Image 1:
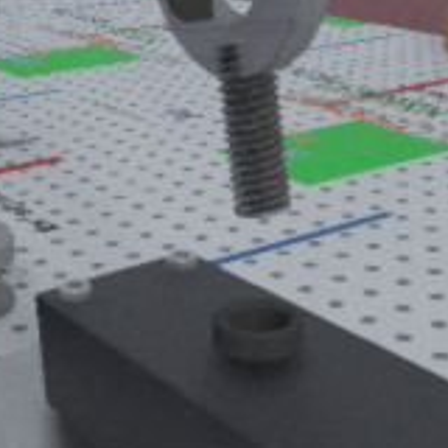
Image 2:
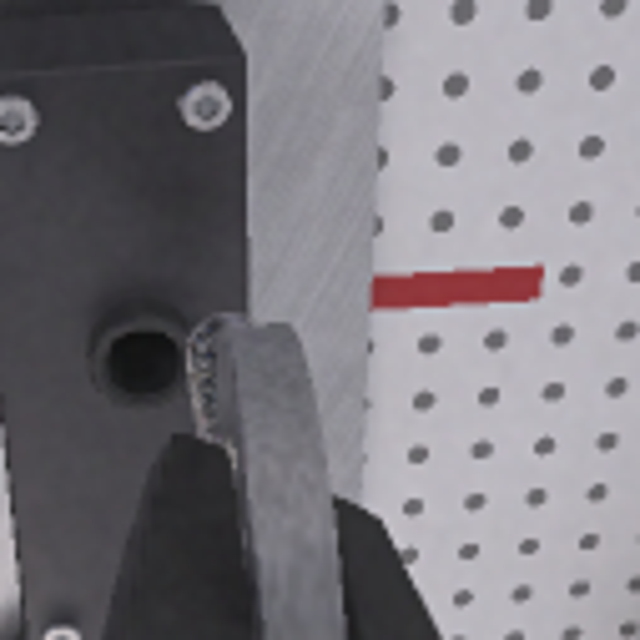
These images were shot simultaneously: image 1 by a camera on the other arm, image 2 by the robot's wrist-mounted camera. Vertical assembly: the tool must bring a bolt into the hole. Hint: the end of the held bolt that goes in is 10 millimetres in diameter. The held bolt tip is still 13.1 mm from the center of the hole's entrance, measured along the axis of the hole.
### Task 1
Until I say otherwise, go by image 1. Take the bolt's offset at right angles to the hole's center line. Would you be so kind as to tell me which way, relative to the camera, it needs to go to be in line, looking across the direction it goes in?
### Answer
Toward the camera
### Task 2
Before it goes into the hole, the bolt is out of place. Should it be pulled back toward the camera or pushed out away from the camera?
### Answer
Pulled back
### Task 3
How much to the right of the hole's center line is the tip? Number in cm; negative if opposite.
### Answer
0.04
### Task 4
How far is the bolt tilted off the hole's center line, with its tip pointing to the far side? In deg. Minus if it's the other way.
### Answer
-4
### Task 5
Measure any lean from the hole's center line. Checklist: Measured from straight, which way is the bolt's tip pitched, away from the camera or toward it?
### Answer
The tip is pitched 4° toward the camera.
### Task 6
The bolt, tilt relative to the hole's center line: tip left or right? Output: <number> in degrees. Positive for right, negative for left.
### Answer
8
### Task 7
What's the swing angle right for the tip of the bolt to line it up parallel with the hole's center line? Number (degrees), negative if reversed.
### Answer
-8
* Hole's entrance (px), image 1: [258, 315]
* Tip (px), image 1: [263, 210]
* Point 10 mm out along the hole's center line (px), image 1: [259, 257]
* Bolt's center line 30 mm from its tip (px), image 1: [240, 19]
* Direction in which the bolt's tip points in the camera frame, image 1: [0.15, 0.89, 0.43]
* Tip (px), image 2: [226, 348]
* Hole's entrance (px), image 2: [144, 365]
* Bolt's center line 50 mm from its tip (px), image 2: [287, 613]
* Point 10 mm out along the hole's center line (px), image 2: [152, 409]
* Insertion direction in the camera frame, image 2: [-0.09, -0.42, 0.90]
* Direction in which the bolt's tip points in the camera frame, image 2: [-0.02, -0.30, 0.95]
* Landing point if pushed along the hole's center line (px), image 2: [210, 294]
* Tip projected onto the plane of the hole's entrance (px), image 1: [261, 283]
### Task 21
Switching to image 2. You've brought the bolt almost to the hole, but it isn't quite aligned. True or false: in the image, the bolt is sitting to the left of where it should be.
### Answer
False
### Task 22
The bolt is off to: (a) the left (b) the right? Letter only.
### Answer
b
